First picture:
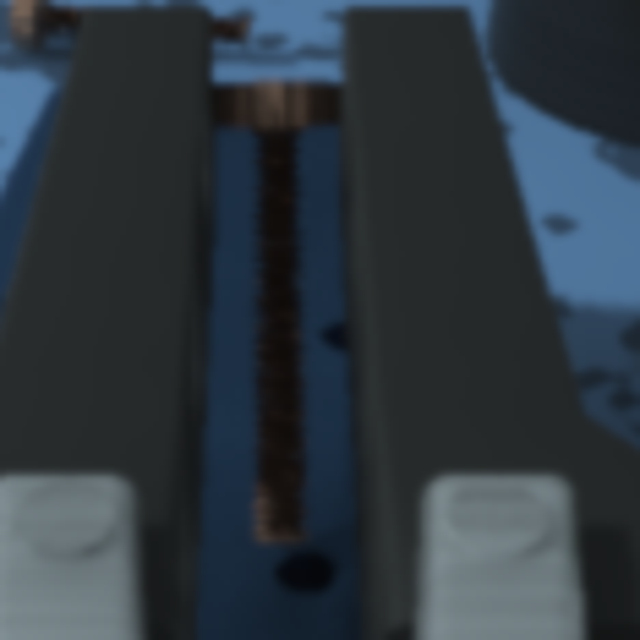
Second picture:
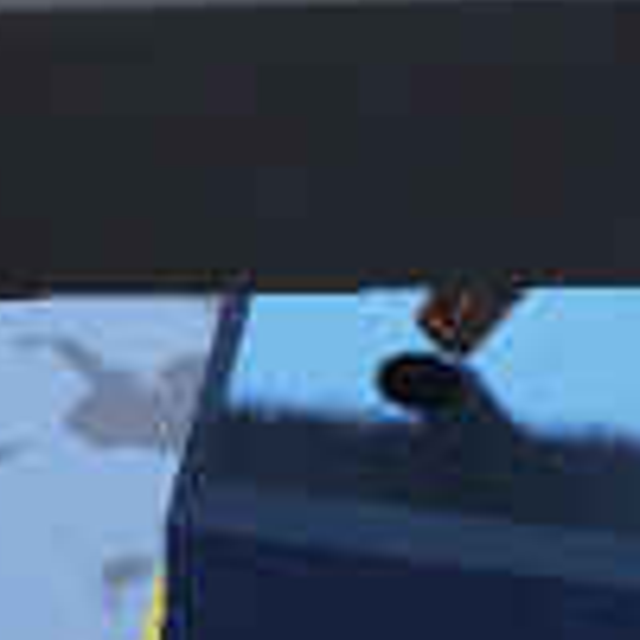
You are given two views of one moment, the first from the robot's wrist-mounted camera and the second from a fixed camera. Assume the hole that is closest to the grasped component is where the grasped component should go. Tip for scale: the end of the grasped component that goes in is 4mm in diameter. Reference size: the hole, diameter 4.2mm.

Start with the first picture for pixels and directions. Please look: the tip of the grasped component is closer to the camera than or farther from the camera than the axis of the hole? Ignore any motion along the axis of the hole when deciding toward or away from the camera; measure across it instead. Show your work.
The first picture: leading end at (282, 538), hole at (306, 570)
The second picture: leading end at (443, 330), hole at (420, 380)
Let g be the gap along the axis, d the offset away from the first picture's camera, and s the offset to the right in the first picture
s ≈ -1.8 mm
In the first picture it looks 2.1 mm out along the axis: 0.71 g + 0.7 d + 0.01 s = 2.1
In the second picture it looks 1.0 mm across the axis (right is positive): 1.0 d + 0.02 s = 1.0
Solving: g = 2.0 mm, d = 1.0 mm
=> Farther
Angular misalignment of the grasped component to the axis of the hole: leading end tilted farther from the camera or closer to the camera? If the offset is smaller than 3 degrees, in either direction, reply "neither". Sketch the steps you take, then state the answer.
If it were straight, the grasped component would be seen about 46° from end-on
It's seen about 78° from end-on
Its top leans 78 - 46 = 32° farther from the camera, so its leading end points closer to the camera
=> Closer
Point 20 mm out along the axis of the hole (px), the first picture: (309, 343)
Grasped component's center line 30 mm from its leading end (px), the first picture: (277, 111)
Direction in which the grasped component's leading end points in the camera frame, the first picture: [0.01, 1.00, -0.01]
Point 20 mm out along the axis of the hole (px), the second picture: (439, 74)
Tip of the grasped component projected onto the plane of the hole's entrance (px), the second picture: (441, 358)
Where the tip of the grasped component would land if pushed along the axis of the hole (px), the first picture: (282, 559)
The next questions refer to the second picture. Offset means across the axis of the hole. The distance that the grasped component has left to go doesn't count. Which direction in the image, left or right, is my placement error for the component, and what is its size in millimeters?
Right, 1.0 mm
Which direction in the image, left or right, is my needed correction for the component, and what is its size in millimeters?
Left, 1.0 mm
